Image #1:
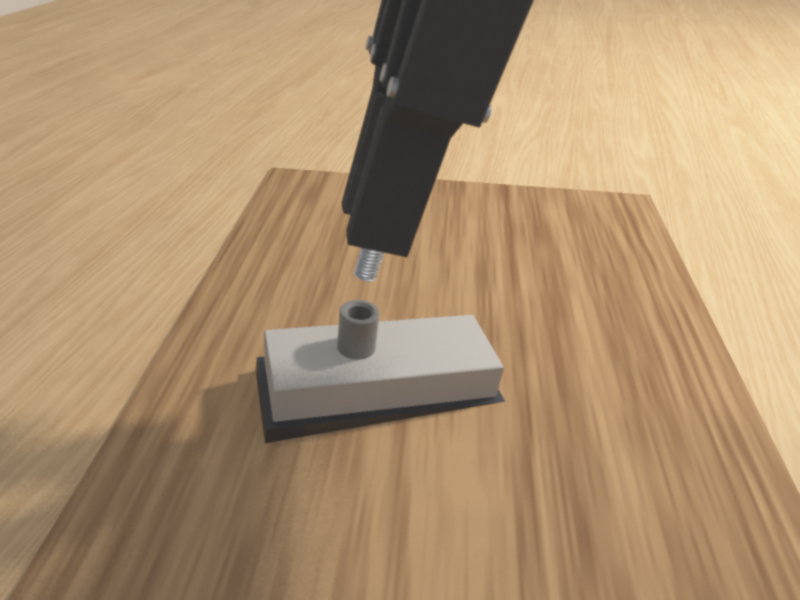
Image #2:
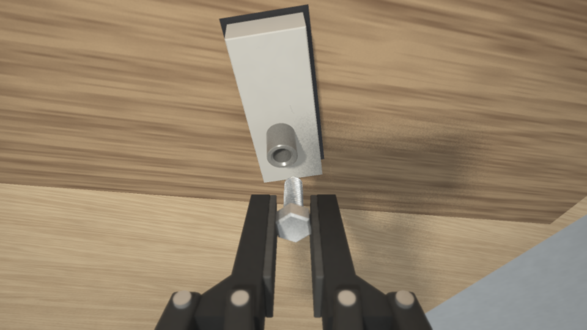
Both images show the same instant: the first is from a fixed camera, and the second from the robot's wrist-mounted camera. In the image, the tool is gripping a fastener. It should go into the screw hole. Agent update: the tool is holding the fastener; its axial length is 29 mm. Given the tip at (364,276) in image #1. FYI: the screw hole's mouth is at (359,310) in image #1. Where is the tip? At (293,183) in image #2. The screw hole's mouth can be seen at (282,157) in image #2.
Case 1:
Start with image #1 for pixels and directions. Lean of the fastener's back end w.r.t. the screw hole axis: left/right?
Right
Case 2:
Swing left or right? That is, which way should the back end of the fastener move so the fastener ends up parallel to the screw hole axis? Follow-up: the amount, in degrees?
10.8 degrees left
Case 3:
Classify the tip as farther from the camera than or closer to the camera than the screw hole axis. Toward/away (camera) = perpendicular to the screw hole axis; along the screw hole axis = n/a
Closer
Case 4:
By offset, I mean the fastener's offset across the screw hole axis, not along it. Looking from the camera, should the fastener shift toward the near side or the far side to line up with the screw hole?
Far side
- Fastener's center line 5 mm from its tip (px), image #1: (368,263)
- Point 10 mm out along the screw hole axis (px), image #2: (283,172)
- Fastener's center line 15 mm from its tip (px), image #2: (293,205)
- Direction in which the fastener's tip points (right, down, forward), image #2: [0.00, -0.53, 0.85]
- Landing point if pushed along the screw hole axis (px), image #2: (290,156)
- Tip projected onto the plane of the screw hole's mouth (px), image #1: (360,317)
